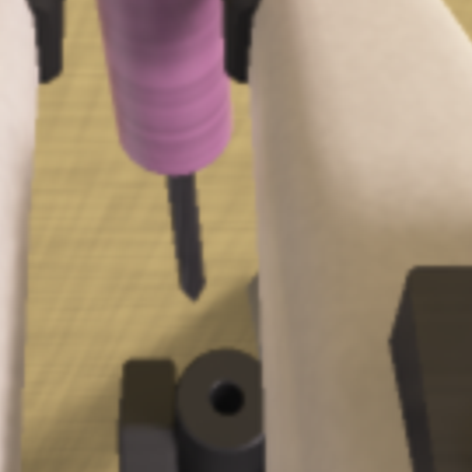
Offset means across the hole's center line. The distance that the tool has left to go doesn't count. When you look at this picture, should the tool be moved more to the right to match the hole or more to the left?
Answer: right
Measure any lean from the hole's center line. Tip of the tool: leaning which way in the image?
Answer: Right
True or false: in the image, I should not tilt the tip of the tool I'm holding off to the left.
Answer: False
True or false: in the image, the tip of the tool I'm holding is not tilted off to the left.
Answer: True
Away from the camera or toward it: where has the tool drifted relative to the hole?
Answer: Away from it
